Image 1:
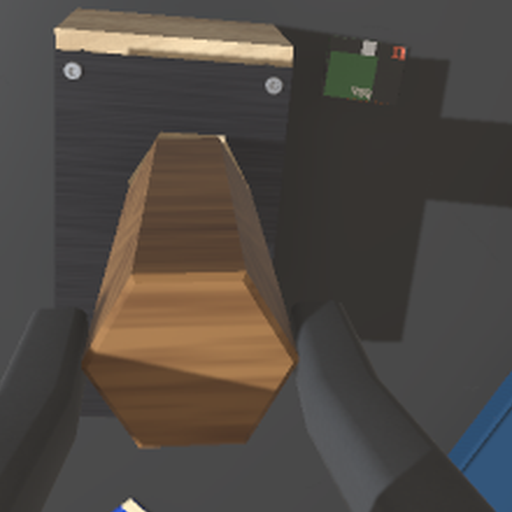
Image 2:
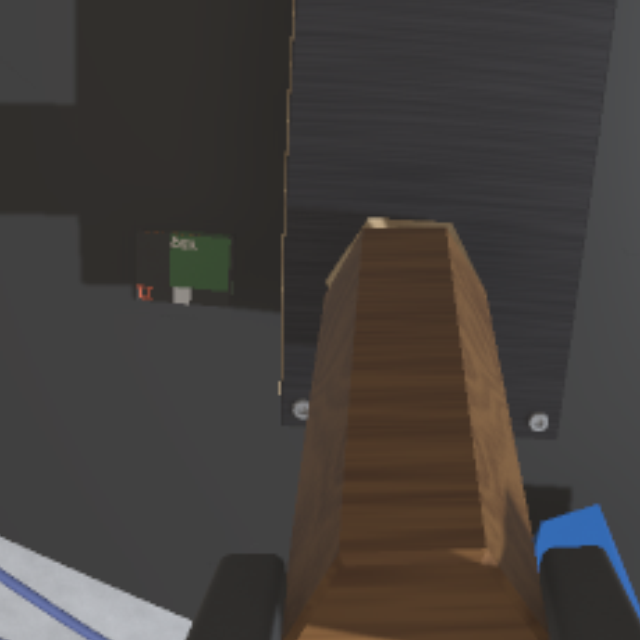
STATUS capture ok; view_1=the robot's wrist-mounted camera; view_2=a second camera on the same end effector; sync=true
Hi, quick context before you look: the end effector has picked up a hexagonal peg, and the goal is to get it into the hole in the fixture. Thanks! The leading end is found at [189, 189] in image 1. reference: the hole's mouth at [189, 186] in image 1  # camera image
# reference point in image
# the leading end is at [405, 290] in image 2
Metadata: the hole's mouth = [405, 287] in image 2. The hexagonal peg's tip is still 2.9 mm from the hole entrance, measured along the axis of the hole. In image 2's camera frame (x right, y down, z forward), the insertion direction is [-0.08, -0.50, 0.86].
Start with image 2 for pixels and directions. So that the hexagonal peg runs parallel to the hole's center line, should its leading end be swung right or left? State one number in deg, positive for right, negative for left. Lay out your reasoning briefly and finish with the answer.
Leading end at [405, 290]
50 mm back along its center line: [407, 393]
If it were straight, that would be at [404, 378]
The difference has a component of 3.1 px right
At about 5.23 px/mm, that's 3.1 / 5.23 = 0.6 mm
Its rear end leans asin(0.6 / 50) = 1° that way, so its leading end points left
So: 1
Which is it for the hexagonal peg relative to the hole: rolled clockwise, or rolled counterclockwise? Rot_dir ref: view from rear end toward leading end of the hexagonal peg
counterclockwise
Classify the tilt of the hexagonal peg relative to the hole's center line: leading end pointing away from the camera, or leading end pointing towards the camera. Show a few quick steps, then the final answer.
Leading end at [405, 290]
50 mm back along its center line: [407, 393]
If it were straight, that would be at [404, 378]
The difference has a component of 15.1 px away from the camera
At about 4.76 px/mm, that's 15.1 / 4.76 = 3.2 mm
Its rear end leans asin(3.2 / 50) = 4° that way, so its leading end points towards the camera
So: towards
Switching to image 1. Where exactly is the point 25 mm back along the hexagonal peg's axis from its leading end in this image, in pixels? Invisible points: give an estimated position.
[189, 211]
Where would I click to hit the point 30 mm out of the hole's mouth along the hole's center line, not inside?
[190, 218]
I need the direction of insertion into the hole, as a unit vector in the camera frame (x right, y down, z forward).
[-0.09, -0.38, 0.92]
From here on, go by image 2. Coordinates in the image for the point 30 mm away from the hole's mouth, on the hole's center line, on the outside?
[404, 334]
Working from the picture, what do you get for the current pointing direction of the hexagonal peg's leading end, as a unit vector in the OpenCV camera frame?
[-0.09, -0.56, 0.83]
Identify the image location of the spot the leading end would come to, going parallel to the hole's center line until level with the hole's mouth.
[405, 286]
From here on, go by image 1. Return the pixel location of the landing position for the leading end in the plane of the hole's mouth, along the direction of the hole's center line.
[189, 186]
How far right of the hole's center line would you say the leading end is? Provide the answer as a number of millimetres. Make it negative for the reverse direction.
0.0
